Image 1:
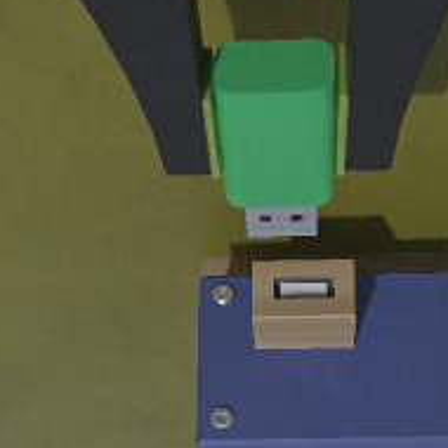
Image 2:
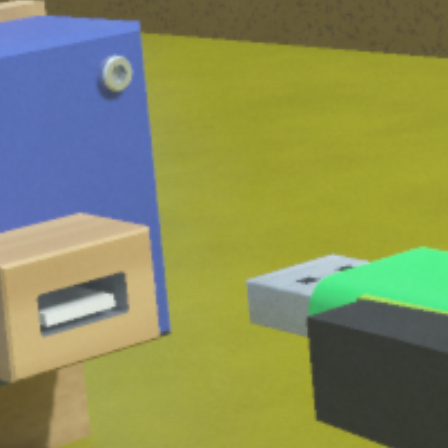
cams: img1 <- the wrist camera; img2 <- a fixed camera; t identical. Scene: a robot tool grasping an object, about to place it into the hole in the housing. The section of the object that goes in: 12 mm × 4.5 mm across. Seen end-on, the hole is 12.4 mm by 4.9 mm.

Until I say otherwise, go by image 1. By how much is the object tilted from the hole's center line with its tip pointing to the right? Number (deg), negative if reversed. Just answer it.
0
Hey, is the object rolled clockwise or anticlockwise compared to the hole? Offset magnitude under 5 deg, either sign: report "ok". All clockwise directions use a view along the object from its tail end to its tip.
ok
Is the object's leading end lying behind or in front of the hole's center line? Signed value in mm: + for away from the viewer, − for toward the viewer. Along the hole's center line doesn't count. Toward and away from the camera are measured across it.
-5.8
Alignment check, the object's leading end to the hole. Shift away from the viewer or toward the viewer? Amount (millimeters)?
5.8 mm away
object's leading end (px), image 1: (282, 225)
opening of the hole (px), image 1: (303, 287)
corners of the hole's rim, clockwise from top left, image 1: (272, 277), (333, 276), (334, 298), (273, 299)
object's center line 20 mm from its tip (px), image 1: (278, 154)
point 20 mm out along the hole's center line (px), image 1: (303, 234)
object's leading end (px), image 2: (291, 288)
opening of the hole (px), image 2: (83, 303)
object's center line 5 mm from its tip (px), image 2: (324, 295)
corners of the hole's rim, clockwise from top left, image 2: (36, 295), (125, 270), (129, 312), (41, 338)
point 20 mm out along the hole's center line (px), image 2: (192, 332)
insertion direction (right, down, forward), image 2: [-0.57, -0.04, 0.82]
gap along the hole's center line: 32.6 mm
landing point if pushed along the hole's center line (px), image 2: (104, 246)
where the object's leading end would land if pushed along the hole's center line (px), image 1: (285, 313)
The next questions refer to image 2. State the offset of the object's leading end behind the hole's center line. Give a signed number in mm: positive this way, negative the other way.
1.0
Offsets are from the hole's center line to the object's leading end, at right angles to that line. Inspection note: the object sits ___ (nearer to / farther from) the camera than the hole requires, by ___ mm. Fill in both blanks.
Farther from, 1.0 mm
